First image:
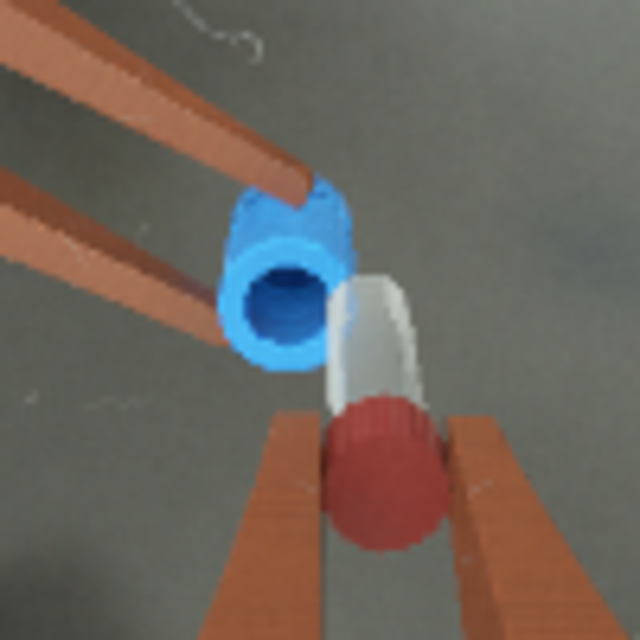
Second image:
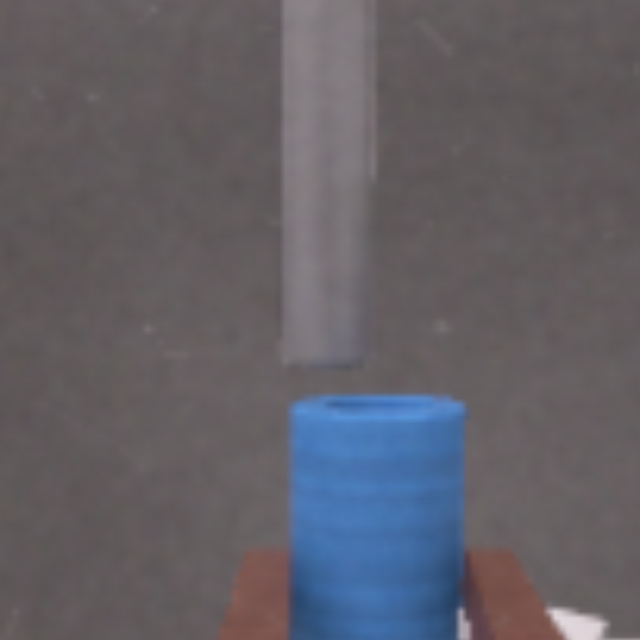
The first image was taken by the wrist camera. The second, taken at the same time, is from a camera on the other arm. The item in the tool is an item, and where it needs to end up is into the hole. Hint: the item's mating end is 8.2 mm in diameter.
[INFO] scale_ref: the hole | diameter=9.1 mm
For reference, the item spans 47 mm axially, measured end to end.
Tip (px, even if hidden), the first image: (367, 309)
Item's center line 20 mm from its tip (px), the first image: (374, 374)
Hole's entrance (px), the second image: (378, 404)
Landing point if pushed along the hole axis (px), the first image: (367, 301)
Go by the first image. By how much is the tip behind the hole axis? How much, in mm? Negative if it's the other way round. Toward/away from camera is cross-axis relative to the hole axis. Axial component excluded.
-0.4
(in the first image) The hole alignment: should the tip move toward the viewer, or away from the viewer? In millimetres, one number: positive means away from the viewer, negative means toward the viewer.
0.4
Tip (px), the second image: (326, 364)
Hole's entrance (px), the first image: (288, 307)
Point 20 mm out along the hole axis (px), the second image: (380, 161)
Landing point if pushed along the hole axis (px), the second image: (326, 393)
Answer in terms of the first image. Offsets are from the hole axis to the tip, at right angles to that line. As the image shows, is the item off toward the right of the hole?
Yes
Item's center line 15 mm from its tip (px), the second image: (327, 191)
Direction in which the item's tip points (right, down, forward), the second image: [0.00, 0.98, 0.18]
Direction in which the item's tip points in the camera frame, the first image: [-0.01, -0.34, 0.94]
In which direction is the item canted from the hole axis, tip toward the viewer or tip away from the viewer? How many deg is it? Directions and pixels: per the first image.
0 degrees
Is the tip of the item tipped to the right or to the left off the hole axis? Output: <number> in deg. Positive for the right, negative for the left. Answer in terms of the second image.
0
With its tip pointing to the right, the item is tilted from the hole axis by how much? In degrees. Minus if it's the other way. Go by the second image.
0
